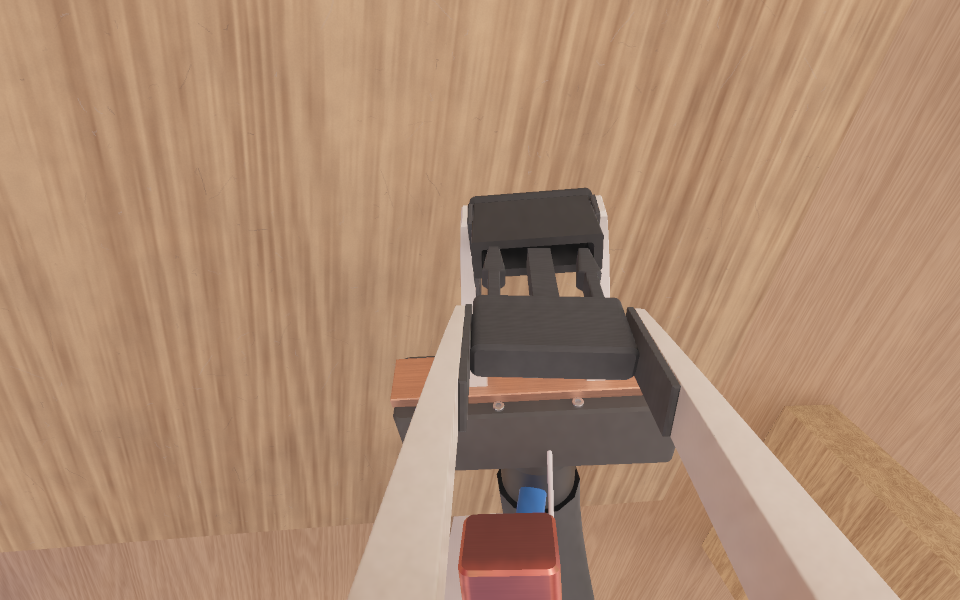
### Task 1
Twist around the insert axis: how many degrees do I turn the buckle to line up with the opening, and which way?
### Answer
6°, counterclockwise
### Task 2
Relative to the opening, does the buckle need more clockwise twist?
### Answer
No.
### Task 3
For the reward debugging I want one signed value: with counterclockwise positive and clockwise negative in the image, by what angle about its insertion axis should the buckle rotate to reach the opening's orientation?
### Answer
6°
